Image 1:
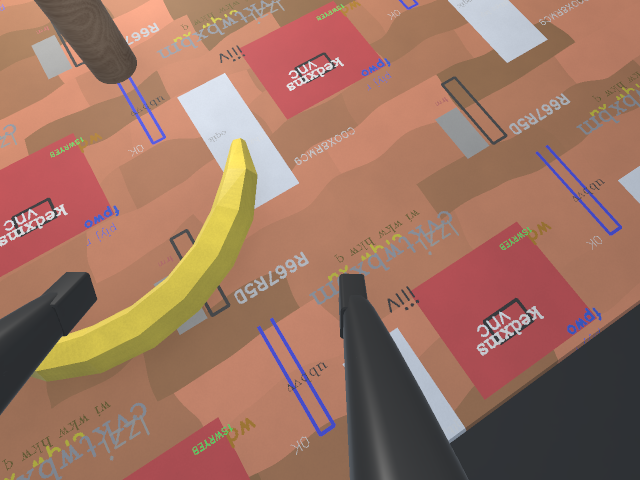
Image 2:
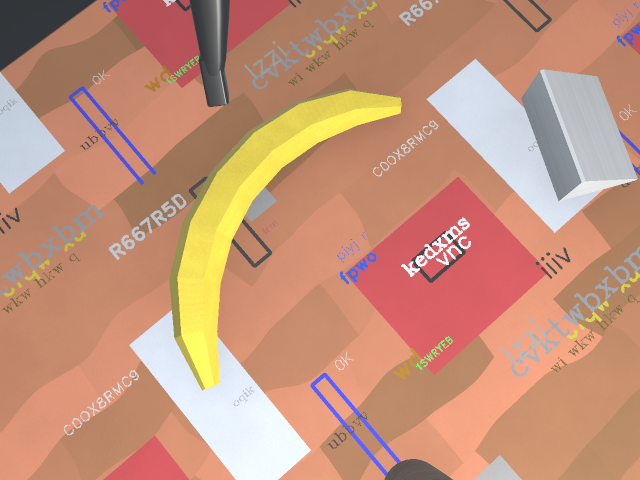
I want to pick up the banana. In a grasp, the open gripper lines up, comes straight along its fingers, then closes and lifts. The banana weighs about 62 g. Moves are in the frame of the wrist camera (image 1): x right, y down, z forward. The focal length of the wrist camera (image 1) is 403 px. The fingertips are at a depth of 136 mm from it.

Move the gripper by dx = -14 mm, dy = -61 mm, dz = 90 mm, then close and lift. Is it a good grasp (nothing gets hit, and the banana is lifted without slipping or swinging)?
No.

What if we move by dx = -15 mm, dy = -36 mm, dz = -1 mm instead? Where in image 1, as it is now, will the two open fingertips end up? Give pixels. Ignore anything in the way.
[48, 180] and [294, 181]

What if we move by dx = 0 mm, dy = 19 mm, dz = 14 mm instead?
[115, 332] and [337, 335]
